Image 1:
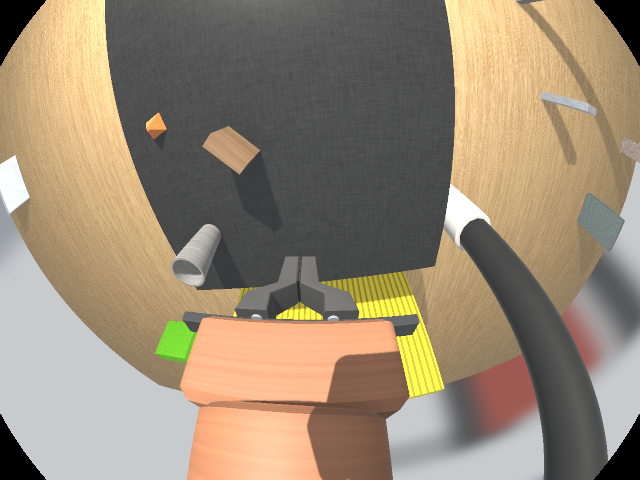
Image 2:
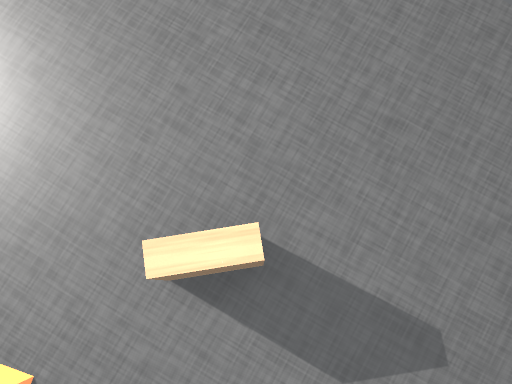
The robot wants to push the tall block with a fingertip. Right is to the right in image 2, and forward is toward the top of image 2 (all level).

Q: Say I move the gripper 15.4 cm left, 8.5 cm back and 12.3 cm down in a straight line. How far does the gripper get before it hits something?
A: All the way
